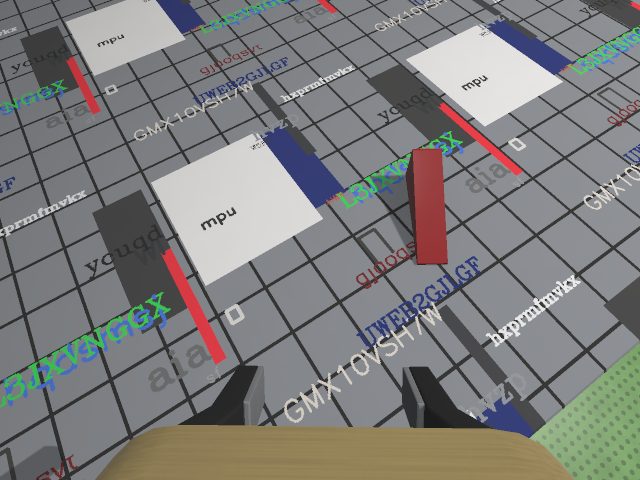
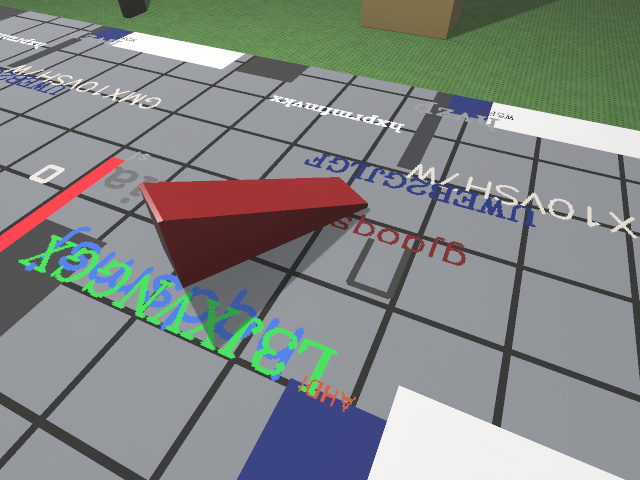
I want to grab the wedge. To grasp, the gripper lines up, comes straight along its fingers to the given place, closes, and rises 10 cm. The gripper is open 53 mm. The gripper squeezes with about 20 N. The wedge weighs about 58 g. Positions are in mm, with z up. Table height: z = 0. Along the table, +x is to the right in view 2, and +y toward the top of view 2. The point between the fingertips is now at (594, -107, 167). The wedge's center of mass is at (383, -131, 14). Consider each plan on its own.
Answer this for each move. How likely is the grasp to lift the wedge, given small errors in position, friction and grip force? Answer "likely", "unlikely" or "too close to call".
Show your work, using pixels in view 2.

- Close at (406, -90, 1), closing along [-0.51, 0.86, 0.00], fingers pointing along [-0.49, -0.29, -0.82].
Open fingertips: (273, 164) and (316, 214)
Their height above the table: 1 mm
Way in: a finger hits the wedge at (348, 205).
Answer: unlikely

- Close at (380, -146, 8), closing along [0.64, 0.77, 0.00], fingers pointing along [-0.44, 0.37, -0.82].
Open fingertips: (186, 284) and (273, 220)
Their height above the table: 8 mm
Way in: a finger hits the wedge at (288, 210).
Answer: unlikely
